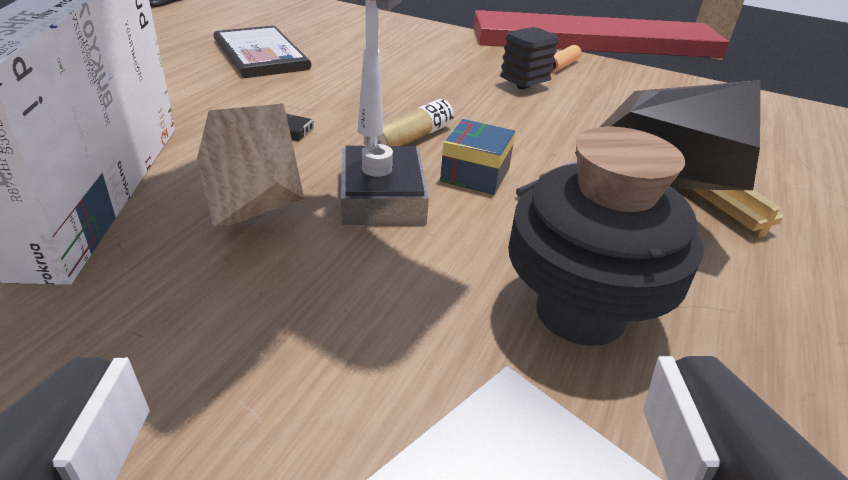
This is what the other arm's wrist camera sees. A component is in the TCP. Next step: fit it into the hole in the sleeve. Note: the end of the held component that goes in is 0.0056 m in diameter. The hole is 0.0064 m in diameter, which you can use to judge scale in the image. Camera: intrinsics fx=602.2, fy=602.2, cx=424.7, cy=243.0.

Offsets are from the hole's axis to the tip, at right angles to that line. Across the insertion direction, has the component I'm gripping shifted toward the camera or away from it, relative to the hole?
It has shifted away from the camera.
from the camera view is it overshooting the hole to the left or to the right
to the left
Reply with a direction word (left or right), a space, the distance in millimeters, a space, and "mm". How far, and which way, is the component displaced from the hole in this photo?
left 2.9 mm
